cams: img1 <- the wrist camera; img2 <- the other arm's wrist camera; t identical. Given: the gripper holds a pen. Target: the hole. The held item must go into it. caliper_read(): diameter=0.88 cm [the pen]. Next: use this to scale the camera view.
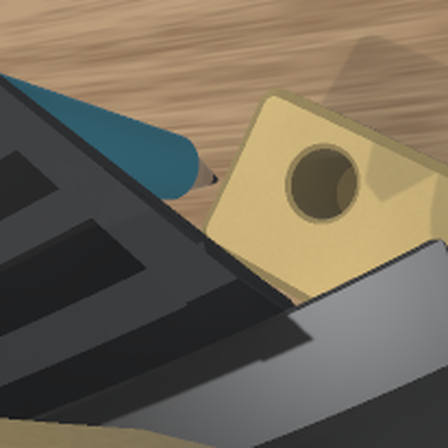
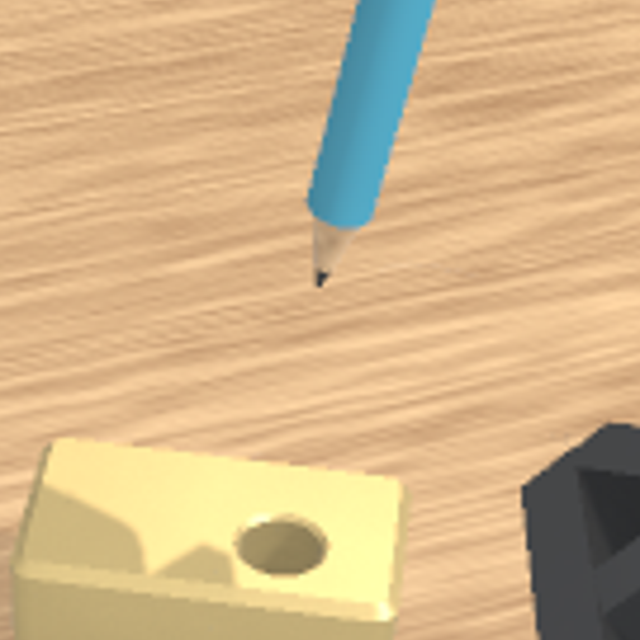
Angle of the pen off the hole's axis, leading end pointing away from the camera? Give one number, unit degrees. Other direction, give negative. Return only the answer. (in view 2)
1
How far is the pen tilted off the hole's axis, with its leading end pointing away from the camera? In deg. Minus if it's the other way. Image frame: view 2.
1
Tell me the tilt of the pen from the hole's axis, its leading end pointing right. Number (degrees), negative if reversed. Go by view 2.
-8
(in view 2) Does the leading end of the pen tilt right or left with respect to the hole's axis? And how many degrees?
8 deg left
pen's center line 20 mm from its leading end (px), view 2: (354,152)
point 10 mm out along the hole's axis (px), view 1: (305,180)
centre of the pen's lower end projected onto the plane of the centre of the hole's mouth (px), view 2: (292,531)
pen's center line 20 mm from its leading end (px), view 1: (137,157)
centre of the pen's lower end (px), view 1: (215,180)
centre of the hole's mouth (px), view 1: (322,183)
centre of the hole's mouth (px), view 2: (281,544)
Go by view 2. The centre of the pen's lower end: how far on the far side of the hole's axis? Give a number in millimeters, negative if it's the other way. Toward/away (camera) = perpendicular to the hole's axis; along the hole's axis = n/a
3
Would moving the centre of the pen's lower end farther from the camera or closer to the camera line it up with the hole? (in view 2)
closer
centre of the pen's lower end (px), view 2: (318,285)
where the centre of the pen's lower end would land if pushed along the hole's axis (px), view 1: (308,196)
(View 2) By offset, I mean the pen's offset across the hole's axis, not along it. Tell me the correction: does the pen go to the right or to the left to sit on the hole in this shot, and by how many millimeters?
To the left, 2 millimeters
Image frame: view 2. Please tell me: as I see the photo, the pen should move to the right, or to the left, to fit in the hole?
To the left
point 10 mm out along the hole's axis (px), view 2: (286,491)
